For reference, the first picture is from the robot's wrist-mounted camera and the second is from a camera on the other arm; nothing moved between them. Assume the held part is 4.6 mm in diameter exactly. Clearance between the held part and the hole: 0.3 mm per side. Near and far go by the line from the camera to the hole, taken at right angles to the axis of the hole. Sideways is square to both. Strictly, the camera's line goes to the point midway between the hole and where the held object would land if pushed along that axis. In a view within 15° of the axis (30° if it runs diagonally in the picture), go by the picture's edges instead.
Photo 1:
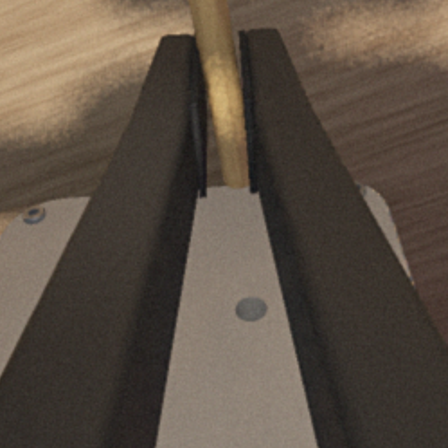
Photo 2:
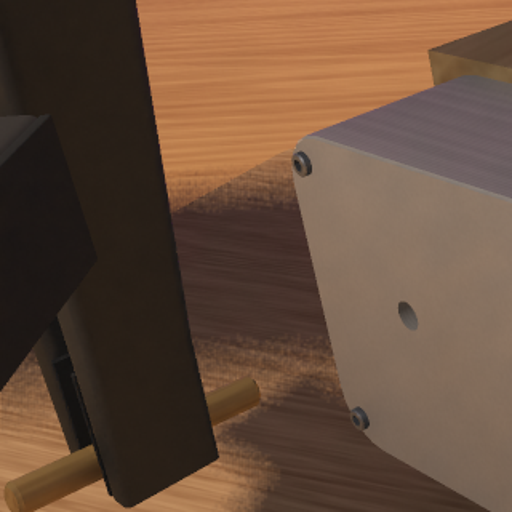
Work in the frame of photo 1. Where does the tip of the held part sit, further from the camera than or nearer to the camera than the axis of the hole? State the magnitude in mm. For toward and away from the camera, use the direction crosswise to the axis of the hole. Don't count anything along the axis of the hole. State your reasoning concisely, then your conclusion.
Photo 1: tip at (239, 179), hole at (251, 308)
Photo 2: tip at (252, 389), hole at (407, 315)
Let g be the gap along the axis, d the offset away from photo 1's camera, and s the offset to the right in photo 1
s ≈ -0.3 mm
In photo 1 it looks 17.1 mm out along the axis: 0.69 g + 0.72 d = 17.1
In photo 2 it looks -1.1 mm across the axis (down is positive): 0.87 d - 0.5 s = -1.1
Solving: g = 26.3 mm, d = -1.4 mm
=> nearer, 1.4 mm

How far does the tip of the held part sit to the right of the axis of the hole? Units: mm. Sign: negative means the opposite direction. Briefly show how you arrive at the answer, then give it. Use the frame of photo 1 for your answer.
Tip at (239, 179), hole at (251, 308)
Gap along the axis ≈ 26.3 mm
Pushed straight in, it lands at (249, 316)
Its miss has a component of 1.8 px to the left
Scale that way ≈ 6.34 px/mm
Offset = 1.8 / 6.34 = 0.3 mm
=> -0.3

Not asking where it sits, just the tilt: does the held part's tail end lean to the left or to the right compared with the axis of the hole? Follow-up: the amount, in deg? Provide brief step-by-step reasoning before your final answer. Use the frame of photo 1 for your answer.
Tip at (239, 179)
20 mm back along its center line: (219, 62)
If it were straight, that would be at (230, 52)
The difference has a component of 12.2 px to the left
At about 7.86 px/mm, that's 12.2 / 7.86 = 1.6 mm
Its tail end leans asin(1.6 / 20) = 5° that way, so its tip points to the right
=> left, 5°

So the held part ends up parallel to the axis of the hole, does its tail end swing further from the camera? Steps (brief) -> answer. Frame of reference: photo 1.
If it were straight, the held part would be seen about 53° from end-on
It's seen about 47° from end-on
Its tail end leans 53 - 47 = 6° nearer to the camera, so its tip points further from the camera
=> yes
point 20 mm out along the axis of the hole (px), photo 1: (243, 208)
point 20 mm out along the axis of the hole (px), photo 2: (293, 376)
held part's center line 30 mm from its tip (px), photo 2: (32, 491)
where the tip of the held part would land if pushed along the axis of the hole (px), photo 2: (407, 308)

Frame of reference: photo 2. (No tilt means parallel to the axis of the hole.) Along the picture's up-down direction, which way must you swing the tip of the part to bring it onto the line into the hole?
Upward

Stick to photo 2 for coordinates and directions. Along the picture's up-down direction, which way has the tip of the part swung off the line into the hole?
Downward
